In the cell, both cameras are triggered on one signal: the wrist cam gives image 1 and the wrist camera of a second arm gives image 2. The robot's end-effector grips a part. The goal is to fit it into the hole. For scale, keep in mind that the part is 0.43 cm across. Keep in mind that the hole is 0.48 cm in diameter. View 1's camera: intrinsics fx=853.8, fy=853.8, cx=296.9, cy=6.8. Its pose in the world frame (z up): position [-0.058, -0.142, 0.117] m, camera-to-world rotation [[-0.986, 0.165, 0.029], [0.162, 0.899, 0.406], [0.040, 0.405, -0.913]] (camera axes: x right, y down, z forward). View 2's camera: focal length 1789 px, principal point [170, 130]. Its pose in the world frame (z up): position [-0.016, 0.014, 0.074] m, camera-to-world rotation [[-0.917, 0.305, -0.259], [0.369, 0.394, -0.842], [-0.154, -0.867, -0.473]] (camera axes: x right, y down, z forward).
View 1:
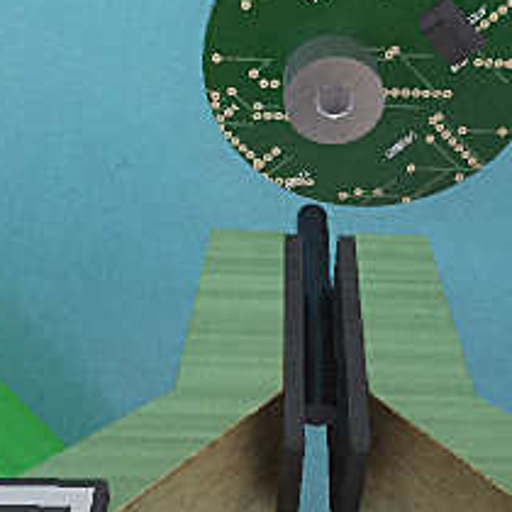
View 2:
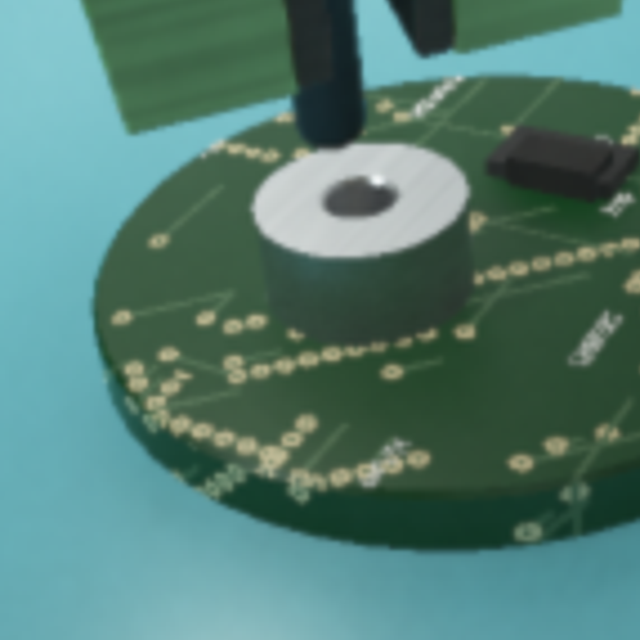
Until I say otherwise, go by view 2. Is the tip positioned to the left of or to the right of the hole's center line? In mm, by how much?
1.2 mm left
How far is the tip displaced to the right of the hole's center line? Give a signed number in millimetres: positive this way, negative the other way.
-1.2
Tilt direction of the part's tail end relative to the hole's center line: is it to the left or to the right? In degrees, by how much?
0°
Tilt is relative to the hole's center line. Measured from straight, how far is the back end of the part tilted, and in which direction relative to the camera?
9°, toward the camera
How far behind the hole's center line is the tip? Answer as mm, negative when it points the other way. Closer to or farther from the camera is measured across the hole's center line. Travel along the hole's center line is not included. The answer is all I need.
-11.0
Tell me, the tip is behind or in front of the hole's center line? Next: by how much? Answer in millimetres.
11.0 mm in front
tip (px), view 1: [311, 208]
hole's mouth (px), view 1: [334, 101]
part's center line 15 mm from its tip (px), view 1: [314, 300]
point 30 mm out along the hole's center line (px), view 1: [356, 239]
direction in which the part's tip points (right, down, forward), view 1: [-0.01, -0.54, 0.84]
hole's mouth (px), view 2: [359, 197]
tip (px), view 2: [333, 142]
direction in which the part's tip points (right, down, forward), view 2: [0.15, 0.78, 0.61]
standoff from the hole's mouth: 10.5 mm
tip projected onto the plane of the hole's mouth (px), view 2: [352, 292]
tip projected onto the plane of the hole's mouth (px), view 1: [307, 163]
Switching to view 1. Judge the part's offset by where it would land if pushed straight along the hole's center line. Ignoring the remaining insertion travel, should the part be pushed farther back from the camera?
No.
